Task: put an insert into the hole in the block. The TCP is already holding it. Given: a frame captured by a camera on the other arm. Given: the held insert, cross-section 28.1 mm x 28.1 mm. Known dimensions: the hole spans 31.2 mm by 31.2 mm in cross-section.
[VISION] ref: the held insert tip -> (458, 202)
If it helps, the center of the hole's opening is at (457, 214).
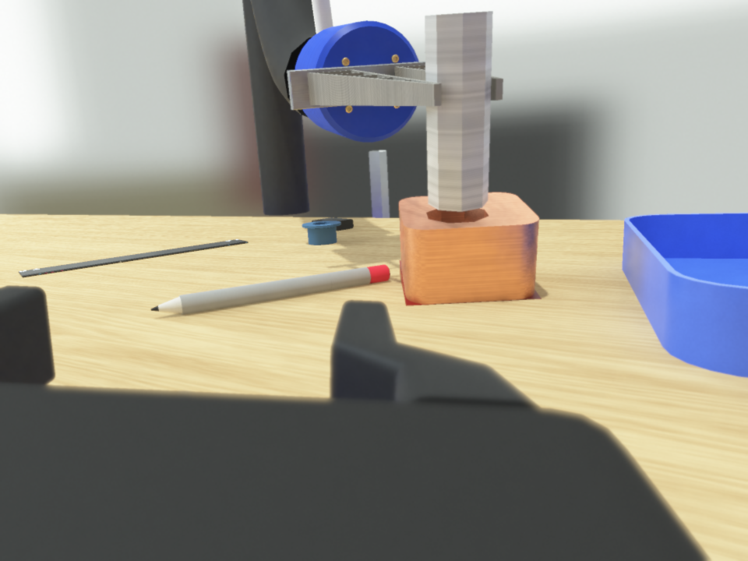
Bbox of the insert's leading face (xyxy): [429, 194, 487, 211]
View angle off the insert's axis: 73 deg
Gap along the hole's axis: 7.6 mm
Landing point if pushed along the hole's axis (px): (457, 216)

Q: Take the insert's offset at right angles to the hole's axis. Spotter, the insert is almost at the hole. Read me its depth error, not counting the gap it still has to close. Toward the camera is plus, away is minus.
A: +4.8 mm

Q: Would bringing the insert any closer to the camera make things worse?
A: Yes

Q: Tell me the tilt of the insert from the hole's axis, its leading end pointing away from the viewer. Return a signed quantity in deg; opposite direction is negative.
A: 3

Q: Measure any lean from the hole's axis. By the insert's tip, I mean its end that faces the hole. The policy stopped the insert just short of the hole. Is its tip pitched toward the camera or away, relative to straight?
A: Its tip is pitched away from the camera.
